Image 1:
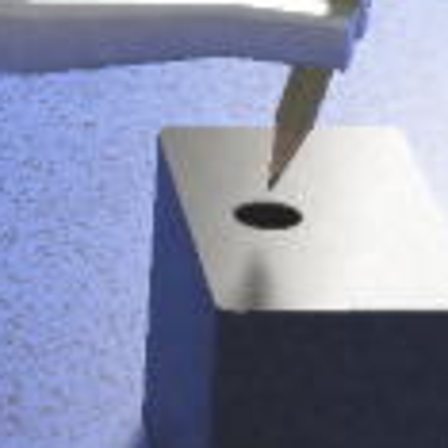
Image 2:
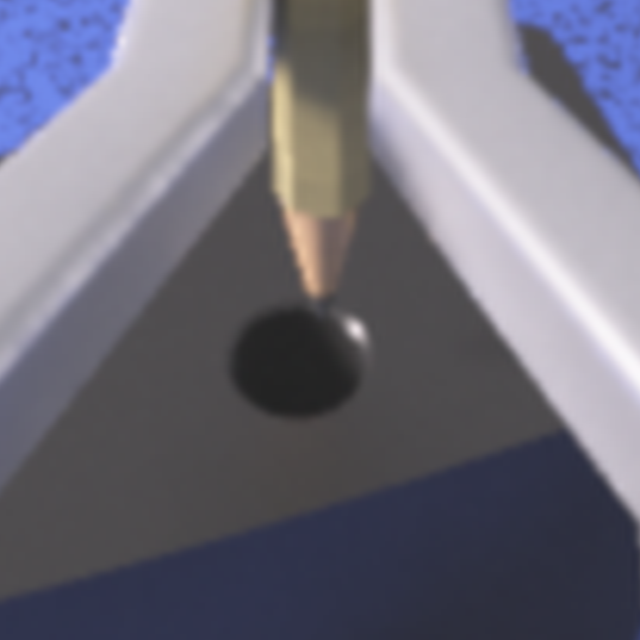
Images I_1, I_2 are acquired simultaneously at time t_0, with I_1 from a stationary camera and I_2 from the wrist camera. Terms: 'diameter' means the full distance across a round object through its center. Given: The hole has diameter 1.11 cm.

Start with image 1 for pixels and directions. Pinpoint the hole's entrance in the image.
(268, 215)
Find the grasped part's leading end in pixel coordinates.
(270, 189)
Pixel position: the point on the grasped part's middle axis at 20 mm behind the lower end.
(306, 86)
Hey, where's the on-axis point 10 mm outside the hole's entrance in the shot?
(272, 161)
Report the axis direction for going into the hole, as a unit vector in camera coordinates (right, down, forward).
[-0.11, 0.92, 0.38]
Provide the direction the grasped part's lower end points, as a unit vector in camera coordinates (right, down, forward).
[-0.34, 0.87, 0.36]
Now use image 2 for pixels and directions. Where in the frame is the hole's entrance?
(298, 359)
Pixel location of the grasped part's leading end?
(322, 316)
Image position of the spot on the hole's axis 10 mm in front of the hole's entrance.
(299, 288)
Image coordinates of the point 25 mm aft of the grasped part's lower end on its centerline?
(321, 55)
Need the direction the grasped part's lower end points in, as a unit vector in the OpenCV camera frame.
[-0.01, 0.89, 0.46]
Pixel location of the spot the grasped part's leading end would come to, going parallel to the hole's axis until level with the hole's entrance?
(321, 356)
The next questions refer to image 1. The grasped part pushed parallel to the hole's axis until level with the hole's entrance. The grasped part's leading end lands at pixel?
(268, 220)
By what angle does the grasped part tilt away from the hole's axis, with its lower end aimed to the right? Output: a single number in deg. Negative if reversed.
-14
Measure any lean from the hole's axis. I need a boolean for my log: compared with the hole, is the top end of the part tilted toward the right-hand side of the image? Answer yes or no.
yes
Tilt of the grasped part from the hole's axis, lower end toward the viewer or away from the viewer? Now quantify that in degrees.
Away, 1°
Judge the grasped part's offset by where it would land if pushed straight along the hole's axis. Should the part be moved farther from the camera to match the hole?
Yes
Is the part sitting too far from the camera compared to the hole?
No
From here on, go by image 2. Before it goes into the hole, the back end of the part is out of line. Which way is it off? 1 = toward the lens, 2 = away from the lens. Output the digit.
2
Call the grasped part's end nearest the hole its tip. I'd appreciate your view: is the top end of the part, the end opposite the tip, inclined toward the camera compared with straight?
No
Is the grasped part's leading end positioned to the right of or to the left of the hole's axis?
Right
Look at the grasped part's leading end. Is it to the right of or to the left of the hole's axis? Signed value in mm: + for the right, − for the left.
1.9
